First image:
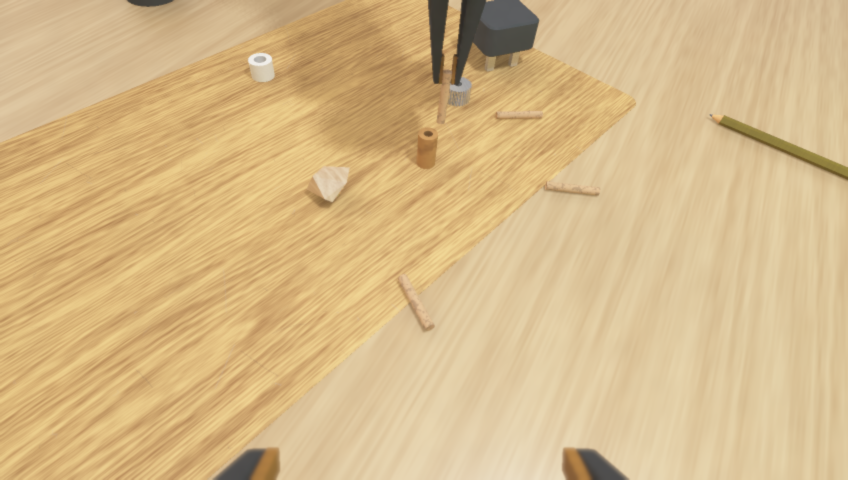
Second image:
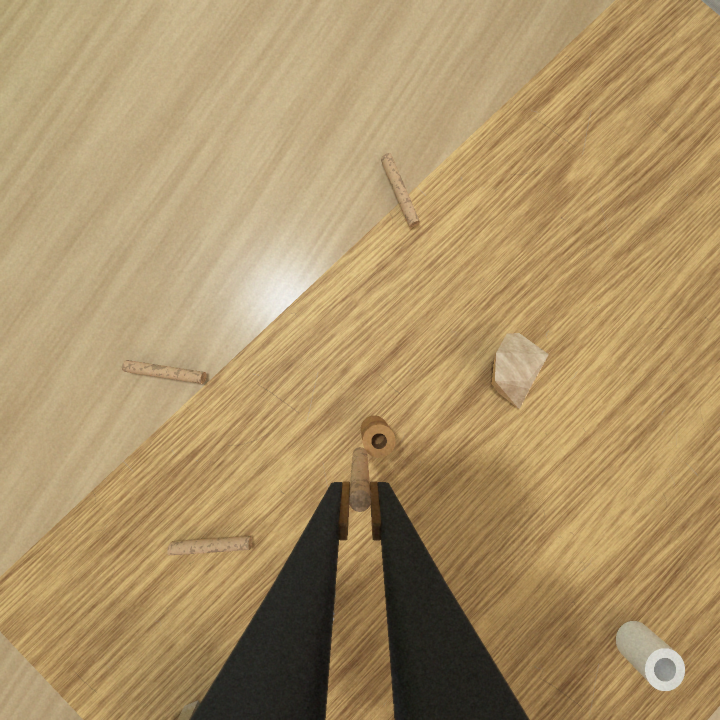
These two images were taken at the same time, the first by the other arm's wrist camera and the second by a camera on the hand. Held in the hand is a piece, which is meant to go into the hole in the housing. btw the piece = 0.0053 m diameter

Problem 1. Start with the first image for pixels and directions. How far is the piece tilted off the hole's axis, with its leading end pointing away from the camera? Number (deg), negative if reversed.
-3
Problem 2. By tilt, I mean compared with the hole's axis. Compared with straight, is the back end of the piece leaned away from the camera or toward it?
Away from the camera
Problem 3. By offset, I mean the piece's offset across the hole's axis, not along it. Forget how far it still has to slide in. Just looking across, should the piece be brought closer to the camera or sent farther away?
closer
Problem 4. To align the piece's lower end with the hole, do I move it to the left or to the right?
Left
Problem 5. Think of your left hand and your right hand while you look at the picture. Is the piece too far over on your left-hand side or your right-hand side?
It's too far over on the right-hand side.
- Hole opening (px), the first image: (428, 133)
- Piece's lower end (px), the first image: (440, 121)
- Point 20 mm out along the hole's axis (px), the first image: (430, 107)
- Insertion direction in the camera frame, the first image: [-0.06, 0.63, 0.77]
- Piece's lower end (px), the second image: (360, 454)
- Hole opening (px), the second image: (379, 441)
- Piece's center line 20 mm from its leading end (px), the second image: (360, 477)
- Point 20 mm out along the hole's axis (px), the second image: (385, 455)
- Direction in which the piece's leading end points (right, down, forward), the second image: [0.00, -0.02, 1.00]
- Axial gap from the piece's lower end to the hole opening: 7.0 mm
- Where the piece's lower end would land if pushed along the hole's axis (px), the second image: (359, 449)
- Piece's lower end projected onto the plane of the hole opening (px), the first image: (439, 130)
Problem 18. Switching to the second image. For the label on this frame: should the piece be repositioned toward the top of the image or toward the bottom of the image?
Top
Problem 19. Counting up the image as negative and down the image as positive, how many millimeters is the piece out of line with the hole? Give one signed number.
+3.1 mm
